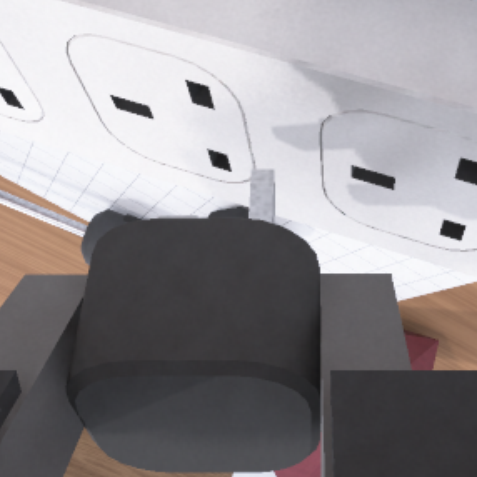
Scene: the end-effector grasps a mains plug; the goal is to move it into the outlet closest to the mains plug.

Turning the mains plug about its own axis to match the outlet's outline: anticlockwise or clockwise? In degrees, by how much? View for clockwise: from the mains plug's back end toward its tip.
0 degrees

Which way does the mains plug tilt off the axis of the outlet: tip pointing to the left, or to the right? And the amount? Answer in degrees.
left, 13 degrees

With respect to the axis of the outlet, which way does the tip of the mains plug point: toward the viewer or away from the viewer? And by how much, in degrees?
away, 21 degrees

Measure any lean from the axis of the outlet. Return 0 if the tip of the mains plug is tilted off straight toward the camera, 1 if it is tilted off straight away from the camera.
1

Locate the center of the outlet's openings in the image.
(166, 117)

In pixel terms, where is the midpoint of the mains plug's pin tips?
(217, 220)

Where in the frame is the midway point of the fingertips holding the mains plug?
(211, 320)

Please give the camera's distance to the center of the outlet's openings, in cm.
15.5 cm

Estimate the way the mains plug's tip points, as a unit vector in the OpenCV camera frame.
[0.01, -0.85, 0.52]

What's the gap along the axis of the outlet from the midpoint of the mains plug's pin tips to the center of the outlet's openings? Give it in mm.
15.9 mm

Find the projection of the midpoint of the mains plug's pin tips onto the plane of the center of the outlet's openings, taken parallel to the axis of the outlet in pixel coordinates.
(247, 152)

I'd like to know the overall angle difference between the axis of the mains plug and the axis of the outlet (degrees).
24 degrees
